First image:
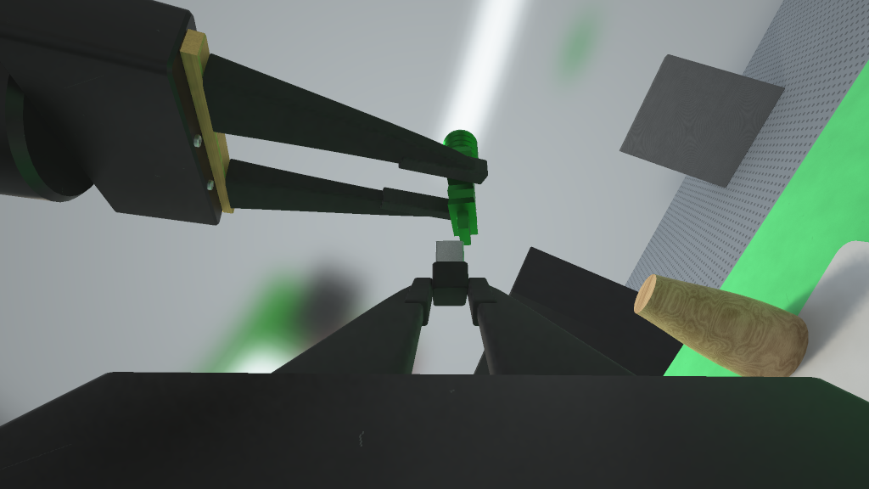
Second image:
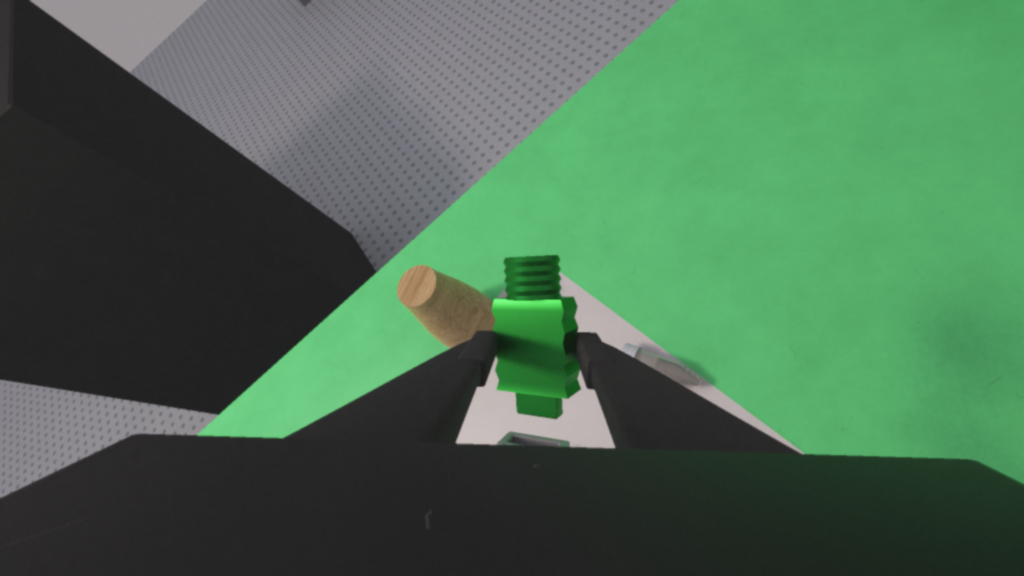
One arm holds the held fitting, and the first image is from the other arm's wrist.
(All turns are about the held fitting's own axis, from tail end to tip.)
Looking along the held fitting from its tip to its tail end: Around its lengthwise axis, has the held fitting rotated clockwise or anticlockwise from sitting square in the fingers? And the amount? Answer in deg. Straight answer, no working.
anticlockwise, 27.7 deg
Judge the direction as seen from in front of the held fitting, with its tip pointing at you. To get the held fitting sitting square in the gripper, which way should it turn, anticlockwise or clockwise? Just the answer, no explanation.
clockwise
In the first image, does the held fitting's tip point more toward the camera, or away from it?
toward
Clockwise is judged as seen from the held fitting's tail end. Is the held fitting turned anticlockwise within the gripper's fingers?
no
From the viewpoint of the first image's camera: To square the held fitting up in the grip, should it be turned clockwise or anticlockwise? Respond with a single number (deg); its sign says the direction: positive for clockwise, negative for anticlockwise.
+27.7
